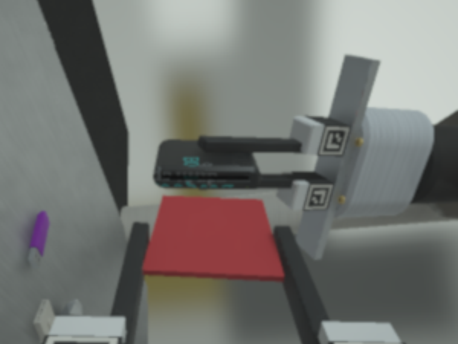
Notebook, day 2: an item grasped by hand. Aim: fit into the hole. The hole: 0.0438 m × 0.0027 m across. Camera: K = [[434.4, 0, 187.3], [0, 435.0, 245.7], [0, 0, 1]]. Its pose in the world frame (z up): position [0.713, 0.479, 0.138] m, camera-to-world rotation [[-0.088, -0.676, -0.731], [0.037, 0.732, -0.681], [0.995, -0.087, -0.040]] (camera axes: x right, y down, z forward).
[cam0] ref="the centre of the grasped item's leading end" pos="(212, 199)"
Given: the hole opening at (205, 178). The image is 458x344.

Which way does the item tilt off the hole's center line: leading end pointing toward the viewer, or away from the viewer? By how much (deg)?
away, 3.0°
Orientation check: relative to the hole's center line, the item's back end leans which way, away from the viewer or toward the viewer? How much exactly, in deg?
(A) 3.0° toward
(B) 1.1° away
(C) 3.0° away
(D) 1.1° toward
A
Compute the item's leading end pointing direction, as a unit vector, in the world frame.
[-0.34, -0.94, 0.05]
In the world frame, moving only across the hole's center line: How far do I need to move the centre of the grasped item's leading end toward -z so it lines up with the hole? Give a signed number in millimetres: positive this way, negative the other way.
2.1
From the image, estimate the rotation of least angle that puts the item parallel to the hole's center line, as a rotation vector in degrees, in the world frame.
[2, -1, 3]
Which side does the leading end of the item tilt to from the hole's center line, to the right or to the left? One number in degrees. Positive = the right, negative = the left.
2.3
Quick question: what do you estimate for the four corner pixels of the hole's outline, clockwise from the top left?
(160, 174), (250, 176), (250, 181), (160, 180)
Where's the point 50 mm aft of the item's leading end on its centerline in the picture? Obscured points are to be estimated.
(212, 254)
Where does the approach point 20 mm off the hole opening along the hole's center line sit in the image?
(207, 194)
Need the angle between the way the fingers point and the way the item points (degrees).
3.8°
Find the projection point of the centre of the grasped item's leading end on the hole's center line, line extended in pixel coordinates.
(207, 200)
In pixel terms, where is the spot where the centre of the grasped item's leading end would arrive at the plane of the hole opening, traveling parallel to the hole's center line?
(209, 176)
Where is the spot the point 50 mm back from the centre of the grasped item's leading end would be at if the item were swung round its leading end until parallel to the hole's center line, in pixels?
(219, 261)
